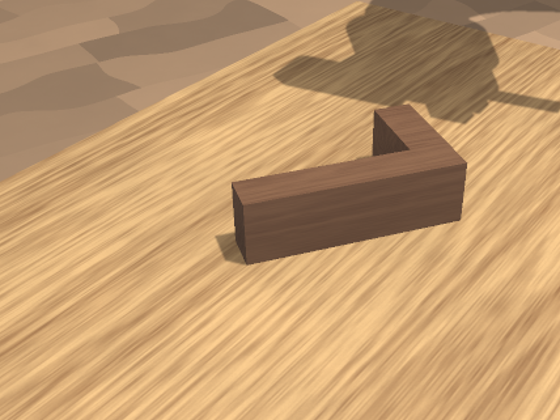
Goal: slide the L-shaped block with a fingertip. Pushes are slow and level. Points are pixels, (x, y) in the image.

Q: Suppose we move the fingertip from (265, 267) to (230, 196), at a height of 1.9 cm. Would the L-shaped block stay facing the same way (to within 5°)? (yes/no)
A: no
